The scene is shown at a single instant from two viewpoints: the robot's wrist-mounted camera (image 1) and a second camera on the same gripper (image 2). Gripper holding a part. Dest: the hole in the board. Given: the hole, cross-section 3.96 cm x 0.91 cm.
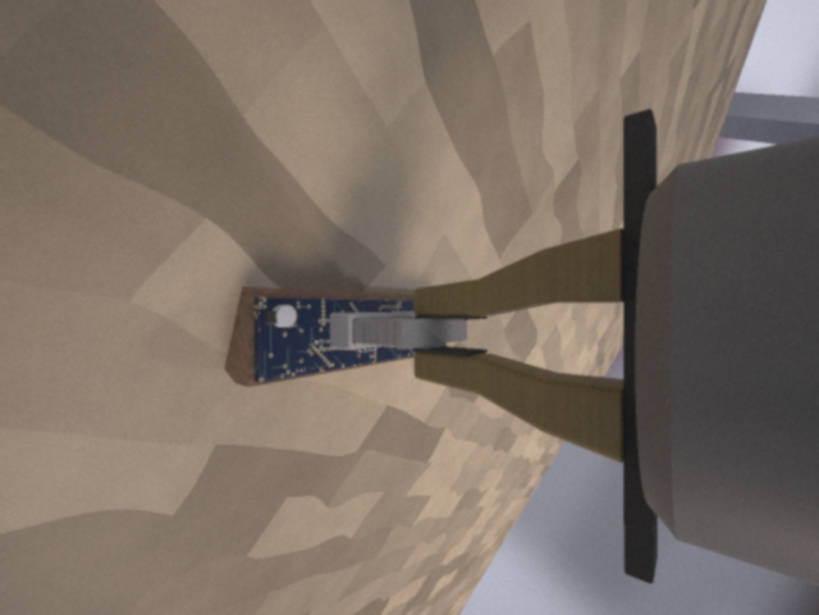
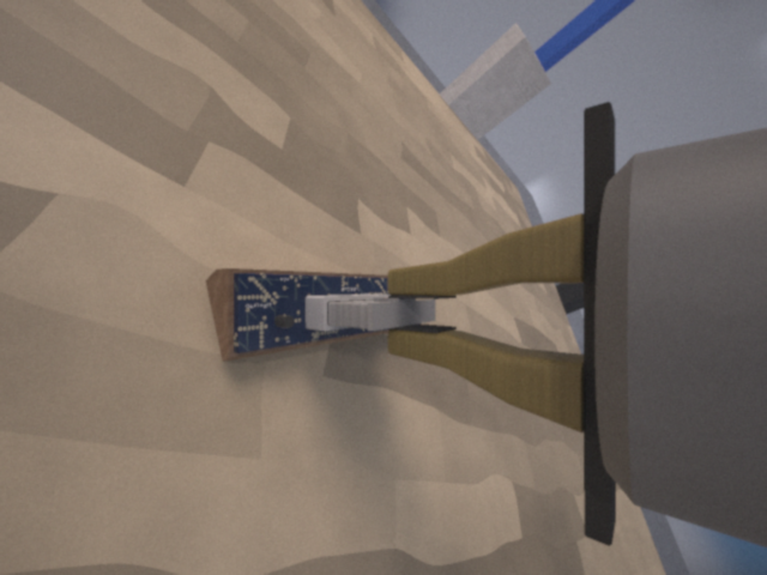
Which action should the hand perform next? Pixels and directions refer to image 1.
It's lined up and straight, so push it straight in.
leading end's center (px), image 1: (390, 329)
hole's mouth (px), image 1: (390, 329)
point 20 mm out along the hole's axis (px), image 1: (432, 331)
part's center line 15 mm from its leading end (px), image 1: (421, 330)
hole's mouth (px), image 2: (363, 310)
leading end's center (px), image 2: (363, 310)
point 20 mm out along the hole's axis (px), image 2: (402, 312)
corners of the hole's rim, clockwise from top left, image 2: (326, 301), (392, 298), (392, 318), (326, 325)
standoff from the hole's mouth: 0 mm
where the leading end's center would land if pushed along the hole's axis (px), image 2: (363, 310)
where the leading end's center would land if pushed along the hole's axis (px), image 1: (390, 329)
